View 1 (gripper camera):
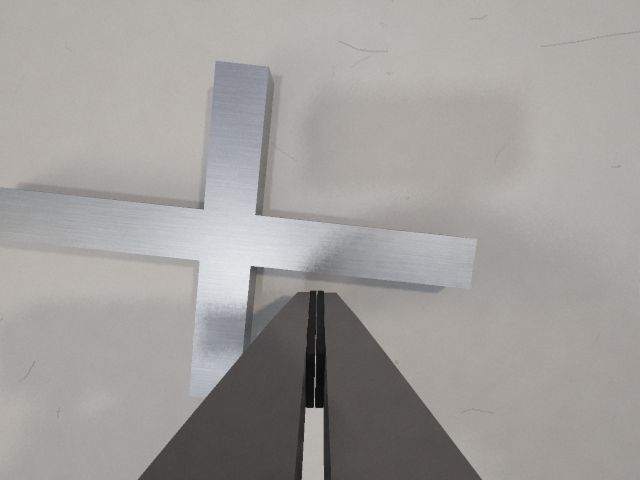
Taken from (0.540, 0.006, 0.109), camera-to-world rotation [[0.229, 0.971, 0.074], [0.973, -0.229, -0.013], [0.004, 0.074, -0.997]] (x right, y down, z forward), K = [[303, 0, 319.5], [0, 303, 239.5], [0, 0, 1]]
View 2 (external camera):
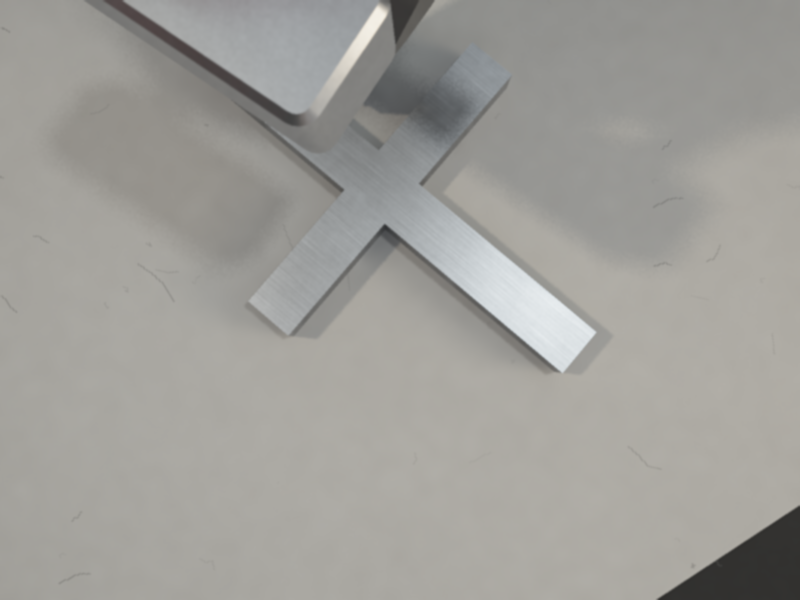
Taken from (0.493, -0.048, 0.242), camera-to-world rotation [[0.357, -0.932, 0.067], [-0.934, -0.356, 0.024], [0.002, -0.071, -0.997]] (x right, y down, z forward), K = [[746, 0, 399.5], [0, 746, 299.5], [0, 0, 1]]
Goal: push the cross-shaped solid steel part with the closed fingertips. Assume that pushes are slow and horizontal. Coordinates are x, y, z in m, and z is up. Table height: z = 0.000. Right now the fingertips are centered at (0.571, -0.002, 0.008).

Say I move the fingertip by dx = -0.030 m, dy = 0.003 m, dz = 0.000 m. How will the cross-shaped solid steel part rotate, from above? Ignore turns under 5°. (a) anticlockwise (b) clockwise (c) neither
a

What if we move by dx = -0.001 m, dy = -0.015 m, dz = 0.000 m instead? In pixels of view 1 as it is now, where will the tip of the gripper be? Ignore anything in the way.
(273, 320)
